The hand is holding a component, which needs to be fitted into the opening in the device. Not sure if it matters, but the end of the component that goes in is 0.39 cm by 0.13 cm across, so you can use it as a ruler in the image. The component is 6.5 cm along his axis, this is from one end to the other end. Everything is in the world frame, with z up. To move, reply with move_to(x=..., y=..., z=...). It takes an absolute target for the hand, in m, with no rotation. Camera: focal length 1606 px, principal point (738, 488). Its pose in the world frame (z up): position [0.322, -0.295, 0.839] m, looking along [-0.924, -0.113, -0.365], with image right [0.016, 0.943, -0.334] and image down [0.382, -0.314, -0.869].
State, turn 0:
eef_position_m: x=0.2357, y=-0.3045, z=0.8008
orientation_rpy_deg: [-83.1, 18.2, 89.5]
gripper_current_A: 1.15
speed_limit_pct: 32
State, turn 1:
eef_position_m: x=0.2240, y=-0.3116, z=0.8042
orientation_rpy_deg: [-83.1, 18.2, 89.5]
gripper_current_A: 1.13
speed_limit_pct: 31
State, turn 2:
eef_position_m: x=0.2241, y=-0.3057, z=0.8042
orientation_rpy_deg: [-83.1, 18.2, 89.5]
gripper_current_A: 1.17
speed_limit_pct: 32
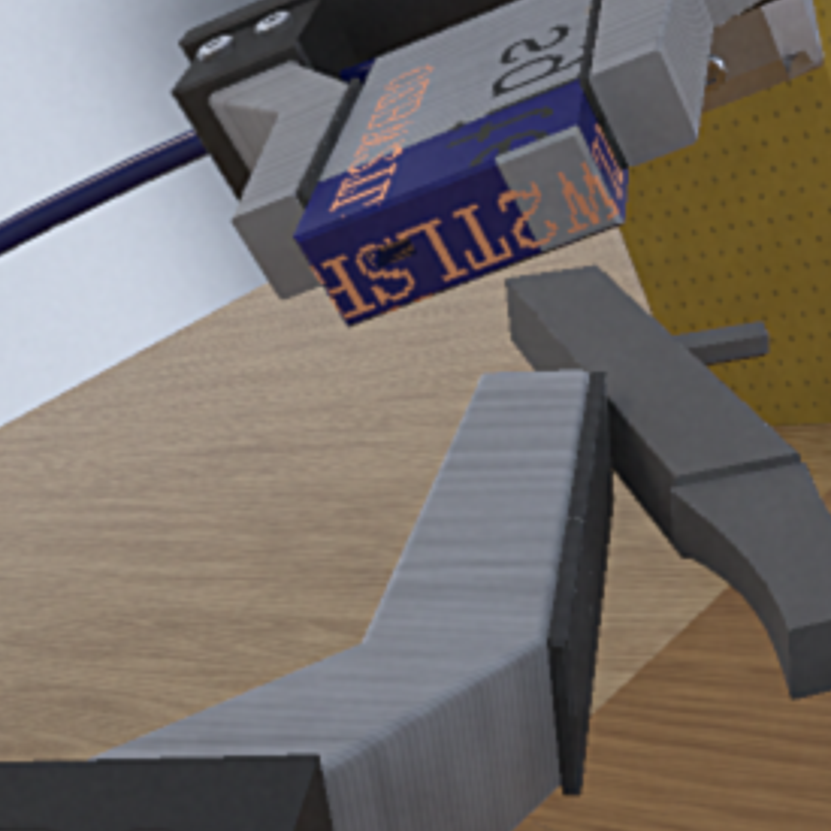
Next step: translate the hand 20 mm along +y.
move_to(x=0.2241, y=-0.2857, z=0.8042)

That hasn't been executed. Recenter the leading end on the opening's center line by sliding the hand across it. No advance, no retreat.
move_to(x=0.2234, y=-0.3203, z=0.8057)
